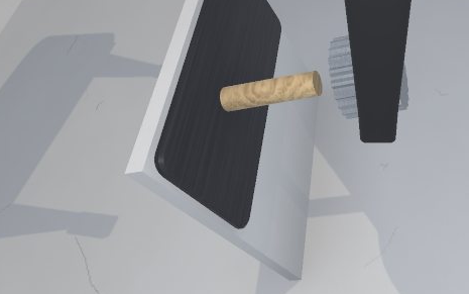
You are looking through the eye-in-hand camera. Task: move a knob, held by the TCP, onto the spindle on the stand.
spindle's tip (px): (317, 83)
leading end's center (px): (342, 78)
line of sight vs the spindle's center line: 70 degrees
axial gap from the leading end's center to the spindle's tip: 7.5 mm
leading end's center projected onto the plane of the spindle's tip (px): (319, 82)

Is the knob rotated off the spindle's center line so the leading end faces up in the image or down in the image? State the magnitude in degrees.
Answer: 0 degrees
